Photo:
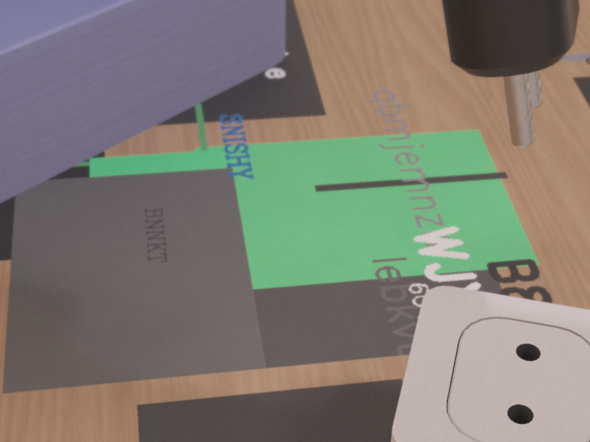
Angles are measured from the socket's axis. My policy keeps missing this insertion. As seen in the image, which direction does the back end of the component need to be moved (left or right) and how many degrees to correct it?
Right, 16.0 degrees

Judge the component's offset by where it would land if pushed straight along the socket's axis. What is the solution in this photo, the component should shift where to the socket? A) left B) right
B

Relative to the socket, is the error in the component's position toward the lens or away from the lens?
Away from the lens

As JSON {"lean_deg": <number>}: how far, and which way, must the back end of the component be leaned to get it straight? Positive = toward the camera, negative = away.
{"lean_deg": 11.0}
